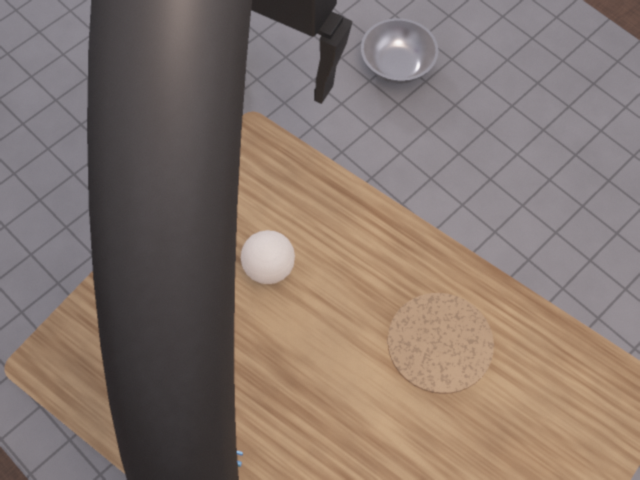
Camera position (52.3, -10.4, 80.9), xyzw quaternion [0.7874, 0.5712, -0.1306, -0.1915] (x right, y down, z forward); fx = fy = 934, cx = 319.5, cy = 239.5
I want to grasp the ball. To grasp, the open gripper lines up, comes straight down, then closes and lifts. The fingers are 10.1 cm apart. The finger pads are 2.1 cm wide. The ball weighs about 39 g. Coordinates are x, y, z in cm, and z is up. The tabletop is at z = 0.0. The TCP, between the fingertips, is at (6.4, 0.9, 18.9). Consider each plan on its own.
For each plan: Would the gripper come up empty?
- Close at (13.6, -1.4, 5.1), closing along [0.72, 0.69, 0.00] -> Yes
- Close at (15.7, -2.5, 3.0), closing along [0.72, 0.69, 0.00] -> No
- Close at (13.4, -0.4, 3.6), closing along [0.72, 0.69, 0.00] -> Yes
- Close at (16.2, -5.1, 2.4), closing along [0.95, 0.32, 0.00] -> Yes
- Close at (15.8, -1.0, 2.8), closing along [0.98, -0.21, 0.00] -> No
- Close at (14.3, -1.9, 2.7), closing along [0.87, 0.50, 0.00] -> No
